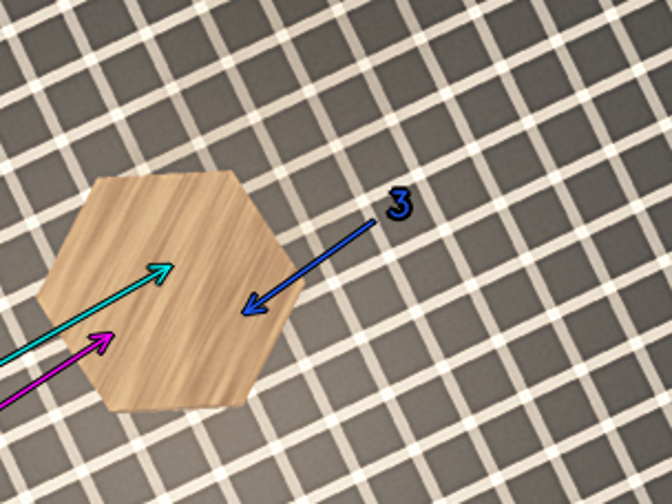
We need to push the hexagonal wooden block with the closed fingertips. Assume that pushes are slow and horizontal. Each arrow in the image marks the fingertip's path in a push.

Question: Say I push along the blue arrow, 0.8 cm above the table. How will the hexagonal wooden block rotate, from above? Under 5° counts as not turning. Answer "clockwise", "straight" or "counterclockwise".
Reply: clockwise
